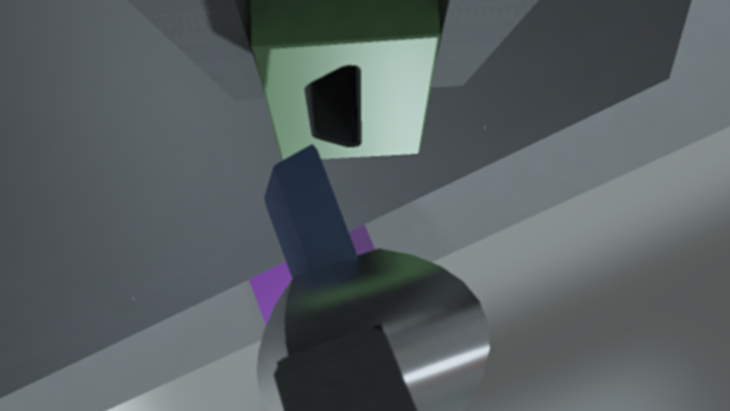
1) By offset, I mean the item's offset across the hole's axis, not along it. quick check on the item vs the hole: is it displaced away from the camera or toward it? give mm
toward the camera, 2 mm
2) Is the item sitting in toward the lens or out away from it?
in
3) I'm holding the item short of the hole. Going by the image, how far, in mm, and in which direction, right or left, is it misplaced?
10 mm, left
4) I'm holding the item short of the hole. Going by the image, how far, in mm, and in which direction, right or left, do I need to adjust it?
10 mm, right
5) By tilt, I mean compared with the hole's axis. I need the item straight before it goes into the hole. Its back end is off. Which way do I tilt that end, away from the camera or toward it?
Toward the camera.
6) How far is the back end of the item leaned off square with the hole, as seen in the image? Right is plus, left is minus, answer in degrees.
18°
